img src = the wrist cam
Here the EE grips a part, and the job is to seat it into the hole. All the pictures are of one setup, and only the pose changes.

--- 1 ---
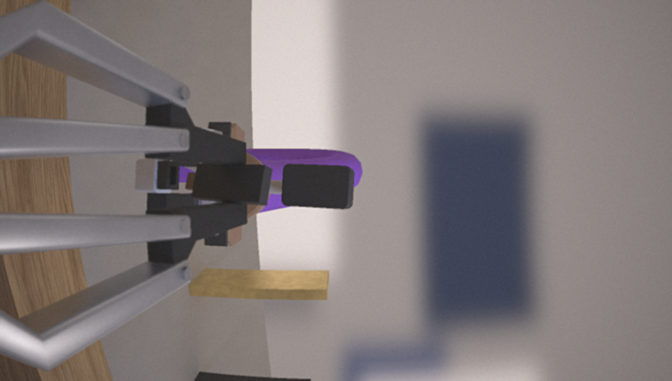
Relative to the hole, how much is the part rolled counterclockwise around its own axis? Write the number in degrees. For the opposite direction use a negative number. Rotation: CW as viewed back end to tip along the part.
-11

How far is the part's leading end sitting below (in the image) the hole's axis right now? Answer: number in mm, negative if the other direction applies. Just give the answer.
2.7

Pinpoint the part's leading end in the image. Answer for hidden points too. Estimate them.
(188, 181)

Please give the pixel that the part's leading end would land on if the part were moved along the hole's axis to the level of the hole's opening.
(176, 181)

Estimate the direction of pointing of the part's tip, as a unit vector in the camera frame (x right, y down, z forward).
[-0.95, -0.05, 0.31]

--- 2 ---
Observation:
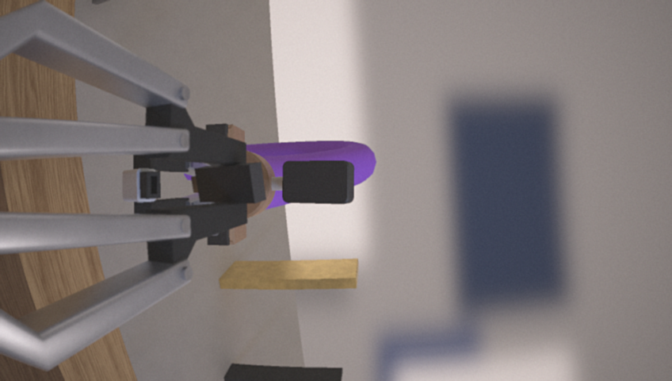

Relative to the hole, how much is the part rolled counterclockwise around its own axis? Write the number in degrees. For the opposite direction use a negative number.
11

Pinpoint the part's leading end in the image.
(194, 184)

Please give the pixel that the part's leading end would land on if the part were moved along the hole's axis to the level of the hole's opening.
(169, 184)

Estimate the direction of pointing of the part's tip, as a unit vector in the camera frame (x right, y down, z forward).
[-0.86, 0.00, 0.51]

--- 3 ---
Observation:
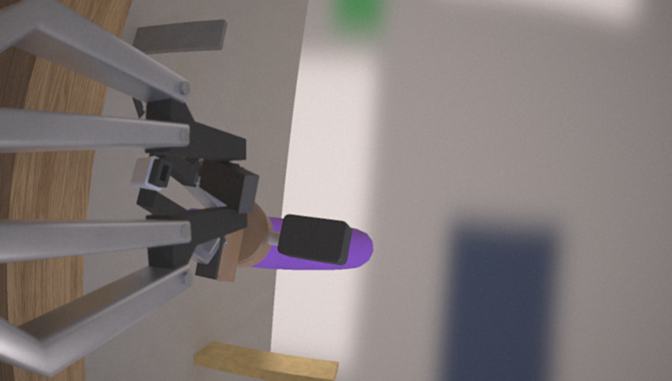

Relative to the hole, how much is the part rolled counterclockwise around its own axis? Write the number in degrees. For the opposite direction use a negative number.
19

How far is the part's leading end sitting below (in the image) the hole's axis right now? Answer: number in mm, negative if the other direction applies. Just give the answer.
-1.3

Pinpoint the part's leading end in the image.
(201, 167)

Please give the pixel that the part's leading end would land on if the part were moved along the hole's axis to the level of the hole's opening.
(170, 169)

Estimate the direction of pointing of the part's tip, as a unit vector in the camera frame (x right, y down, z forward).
[-0.72, -0.30, 0.63]

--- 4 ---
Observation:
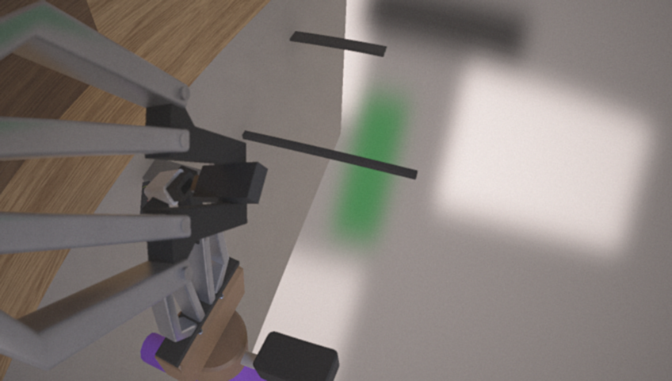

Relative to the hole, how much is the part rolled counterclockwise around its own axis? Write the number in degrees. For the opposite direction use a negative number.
28

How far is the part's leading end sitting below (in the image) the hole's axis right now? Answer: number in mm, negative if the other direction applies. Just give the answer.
-0.4

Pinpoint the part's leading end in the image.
(194, 184)

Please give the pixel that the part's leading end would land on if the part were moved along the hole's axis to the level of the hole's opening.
(186, 185)

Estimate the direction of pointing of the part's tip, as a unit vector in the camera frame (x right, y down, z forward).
[-0.86, 0.00, 0.51]

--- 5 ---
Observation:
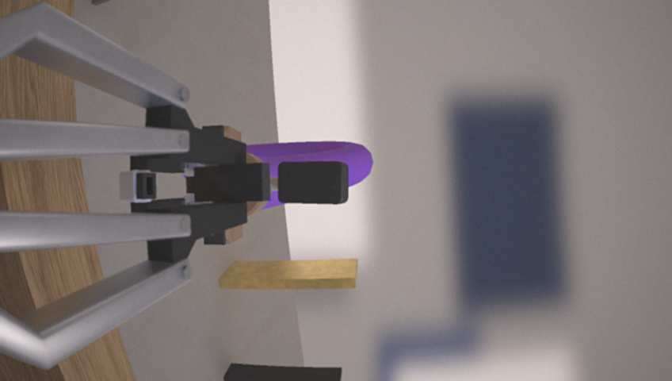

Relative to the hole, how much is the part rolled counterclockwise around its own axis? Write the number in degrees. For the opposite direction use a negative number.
0

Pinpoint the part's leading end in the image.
(187, 185)

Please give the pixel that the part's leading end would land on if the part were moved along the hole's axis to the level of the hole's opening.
(154, 185)

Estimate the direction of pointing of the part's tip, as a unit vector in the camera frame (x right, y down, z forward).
[-0.95, 0.02, 0.30]

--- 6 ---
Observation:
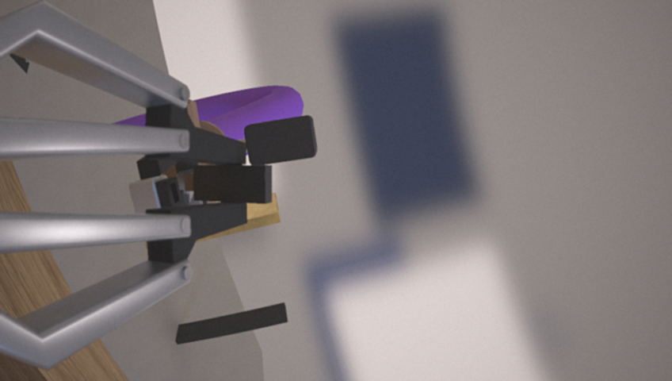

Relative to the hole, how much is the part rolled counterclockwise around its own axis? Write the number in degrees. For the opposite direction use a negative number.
-10

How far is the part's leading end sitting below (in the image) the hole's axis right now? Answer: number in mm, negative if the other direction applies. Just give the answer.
-4.1

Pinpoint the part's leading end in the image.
(186, 182)

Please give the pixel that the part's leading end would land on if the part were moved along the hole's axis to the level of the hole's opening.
(175, 183)

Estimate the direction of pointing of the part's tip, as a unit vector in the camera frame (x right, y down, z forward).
[-0.97, -0.03, 0.22]

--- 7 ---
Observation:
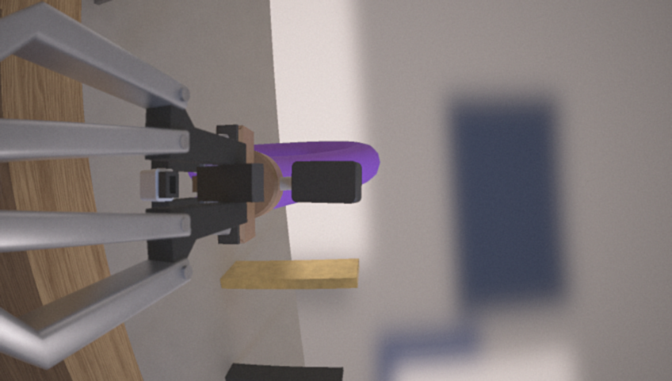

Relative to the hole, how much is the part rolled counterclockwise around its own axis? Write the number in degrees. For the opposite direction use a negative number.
0

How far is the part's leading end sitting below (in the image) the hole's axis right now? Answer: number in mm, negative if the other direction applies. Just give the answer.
0.0

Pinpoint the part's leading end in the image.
(194, 184)

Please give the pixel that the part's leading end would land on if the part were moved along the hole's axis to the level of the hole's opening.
(172, 184)

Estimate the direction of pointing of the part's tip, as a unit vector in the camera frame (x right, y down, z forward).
[-0.86, 0.00, 0.51]

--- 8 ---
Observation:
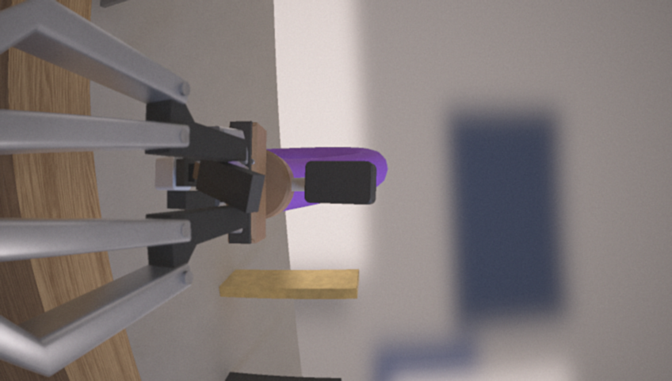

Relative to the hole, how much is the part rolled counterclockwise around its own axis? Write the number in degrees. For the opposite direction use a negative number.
2

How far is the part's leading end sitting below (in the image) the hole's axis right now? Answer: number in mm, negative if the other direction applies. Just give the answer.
-1.2

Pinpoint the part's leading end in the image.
(196, 169)

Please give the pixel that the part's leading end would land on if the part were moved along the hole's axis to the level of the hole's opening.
(190, 169)

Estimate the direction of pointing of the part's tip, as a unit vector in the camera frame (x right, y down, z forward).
[-0.81, -0.27, 0.51]
